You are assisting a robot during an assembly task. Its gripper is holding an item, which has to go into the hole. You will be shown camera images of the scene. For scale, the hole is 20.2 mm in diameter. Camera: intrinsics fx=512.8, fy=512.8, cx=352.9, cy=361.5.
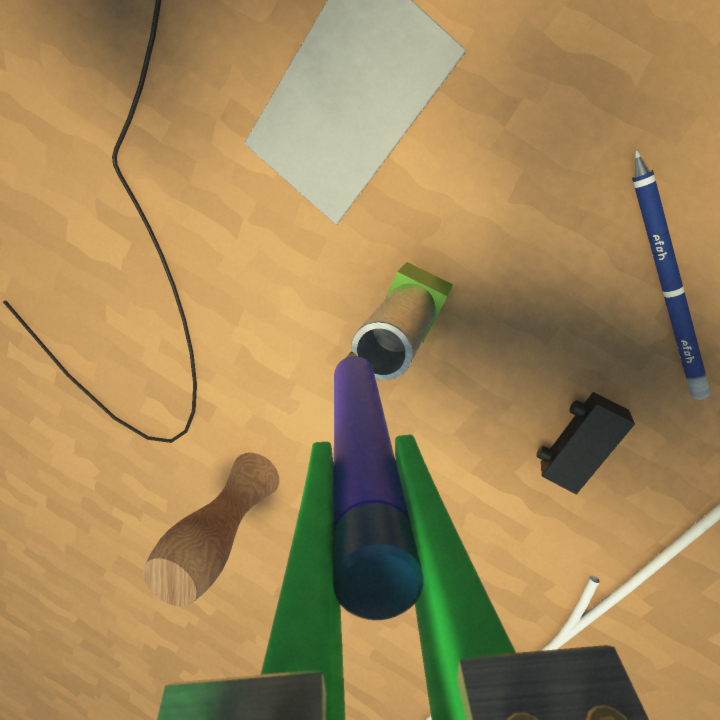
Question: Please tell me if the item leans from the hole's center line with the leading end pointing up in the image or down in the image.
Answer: Down
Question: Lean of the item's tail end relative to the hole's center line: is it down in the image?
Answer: No
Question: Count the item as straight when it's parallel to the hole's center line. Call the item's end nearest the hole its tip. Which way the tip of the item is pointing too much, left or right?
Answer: It points too much to the left.
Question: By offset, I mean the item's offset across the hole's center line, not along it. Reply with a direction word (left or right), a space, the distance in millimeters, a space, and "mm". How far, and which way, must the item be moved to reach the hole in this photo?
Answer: right 11.1 mm
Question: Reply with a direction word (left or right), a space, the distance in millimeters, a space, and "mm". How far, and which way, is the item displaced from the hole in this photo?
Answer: left 11.1 mm
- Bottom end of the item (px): (351, 353)
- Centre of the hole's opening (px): (381, 352)
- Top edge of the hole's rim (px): (381, 328)
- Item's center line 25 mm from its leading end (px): (353, 371)
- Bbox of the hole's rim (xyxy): [357, 328, 405, 374]
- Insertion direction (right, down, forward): [0.28, -0.37, 0.89]
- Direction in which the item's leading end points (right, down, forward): [-0.03, -0.28, 0.96]
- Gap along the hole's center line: 4.3 mm
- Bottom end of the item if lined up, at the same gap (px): (378, 355)
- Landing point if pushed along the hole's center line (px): (354, 349)
